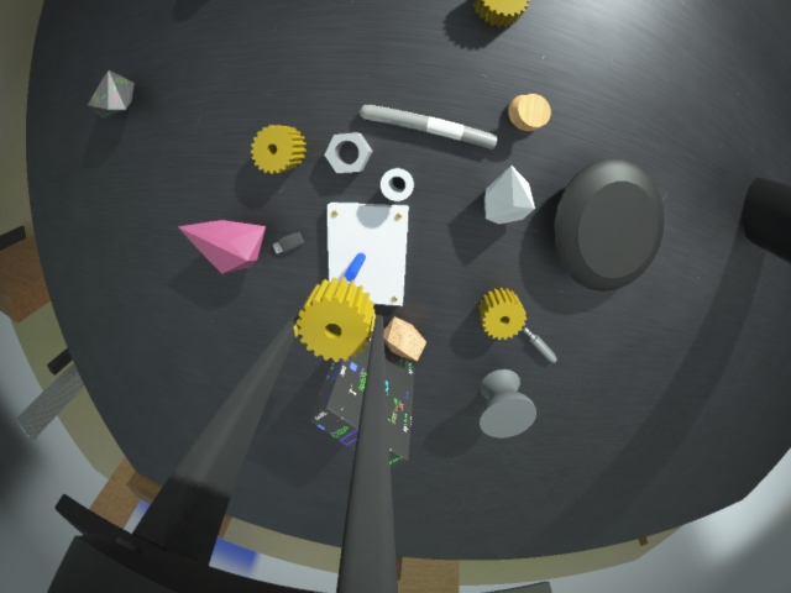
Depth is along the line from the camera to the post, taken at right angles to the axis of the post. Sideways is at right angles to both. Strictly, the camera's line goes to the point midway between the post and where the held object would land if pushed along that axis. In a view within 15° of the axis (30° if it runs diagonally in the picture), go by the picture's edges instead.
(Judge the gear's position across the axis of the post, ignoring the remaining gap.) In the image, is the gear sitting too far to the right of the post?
Yes
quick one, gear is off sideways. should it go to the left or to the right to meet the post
to the left
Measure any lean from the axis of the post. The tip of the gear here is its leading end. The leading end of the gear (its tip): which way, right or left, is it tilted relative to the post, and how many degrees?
Left, 3.6°
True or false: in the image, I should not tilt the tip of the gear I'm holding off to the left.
True
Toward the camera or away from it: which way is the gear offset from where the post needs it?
Toward
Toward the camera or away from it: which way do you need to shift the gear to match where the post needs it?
Away
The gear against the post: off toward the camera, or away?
toward the camera
